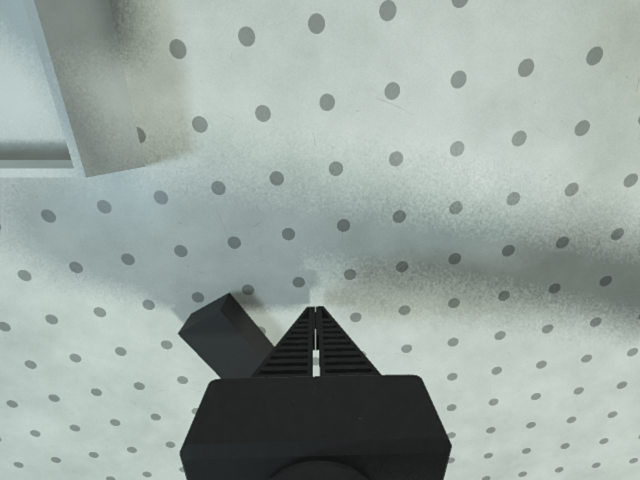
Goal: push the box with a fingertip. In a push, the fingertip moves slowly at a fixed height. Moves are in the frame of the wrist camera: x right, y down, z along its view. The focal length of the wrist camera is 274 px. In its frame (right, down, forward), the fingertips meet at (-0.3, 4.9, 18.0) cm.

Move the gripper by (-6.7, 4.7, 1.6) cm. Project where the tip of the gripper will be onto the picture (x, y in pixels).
(222, 372)

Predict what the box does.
It slides, and turns clockwise by about 45° (seen from above).

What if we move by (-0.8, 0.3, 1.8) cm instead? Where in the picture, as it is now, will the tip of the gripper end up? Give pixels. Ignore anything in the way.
(305, 310)

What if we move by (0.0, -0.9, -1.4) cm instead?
(315, 305)
